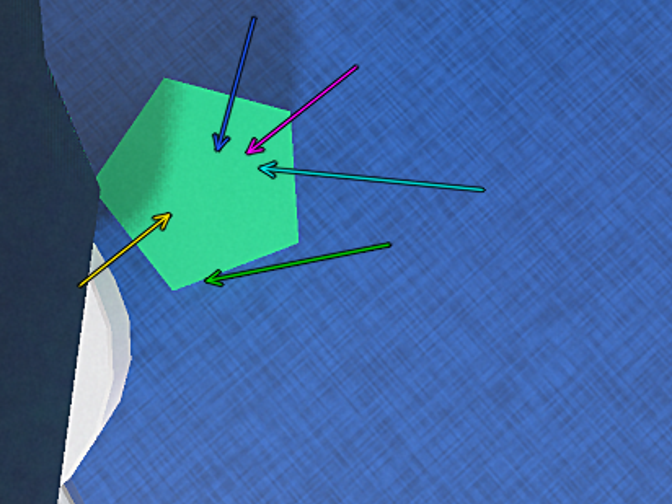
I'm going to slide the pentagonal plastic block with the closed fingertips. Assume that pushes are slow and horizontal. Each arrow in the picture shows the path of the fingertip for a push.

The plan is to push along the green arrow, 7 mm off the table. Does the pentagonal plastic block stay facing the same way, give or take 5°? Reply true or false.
false
